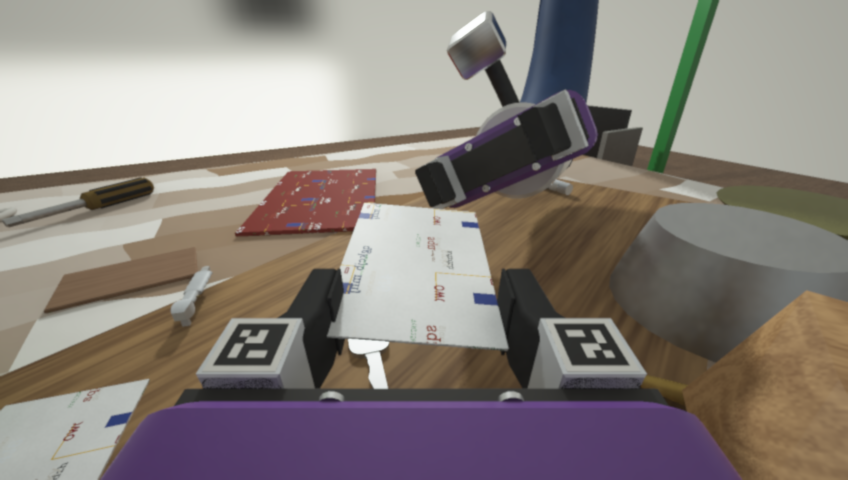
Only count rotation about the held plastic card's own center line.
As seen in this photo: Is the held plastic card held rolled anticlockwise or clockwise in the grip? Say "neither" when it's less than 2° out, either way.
Clockwise

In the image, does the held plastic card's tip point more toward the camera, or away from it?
Away

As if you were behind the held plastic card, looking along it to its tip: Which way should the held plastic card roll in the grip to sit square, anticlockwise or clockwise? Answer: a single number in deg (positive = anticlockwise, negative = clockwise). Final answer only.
+5
